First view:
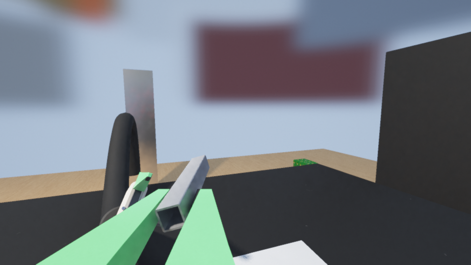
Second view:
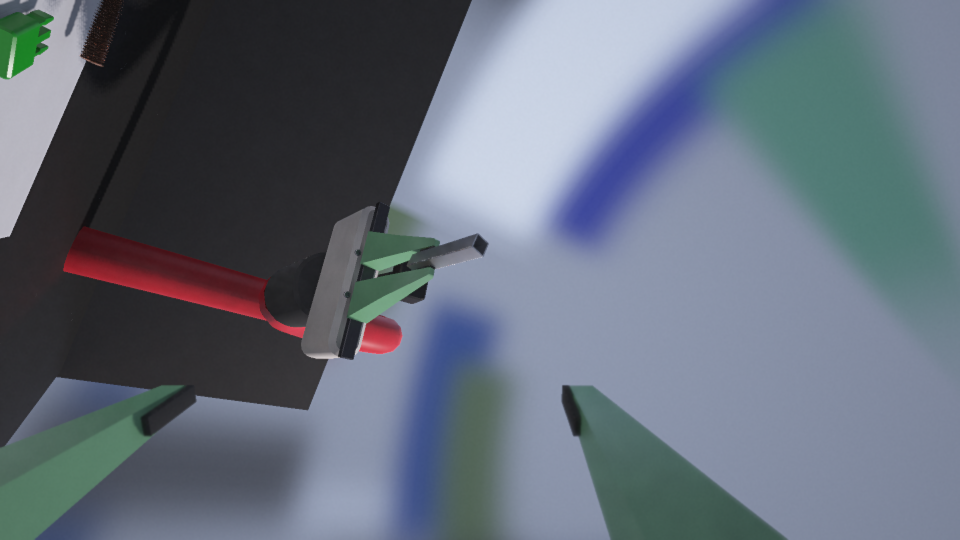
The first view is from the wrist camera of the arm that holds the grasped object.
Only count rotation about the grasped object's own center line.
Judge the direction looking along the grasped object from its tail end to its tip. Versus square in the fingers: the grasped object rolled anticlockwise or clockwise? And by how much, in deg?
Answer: 16 degrees anticlockwise

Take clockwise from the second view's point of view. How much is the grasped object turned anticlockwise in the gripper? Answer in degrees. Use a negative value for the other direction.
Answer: -16

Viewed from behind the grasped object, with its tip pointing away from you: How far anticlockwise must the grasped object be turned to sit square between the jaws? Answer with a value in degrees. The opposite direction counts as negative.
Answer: -16
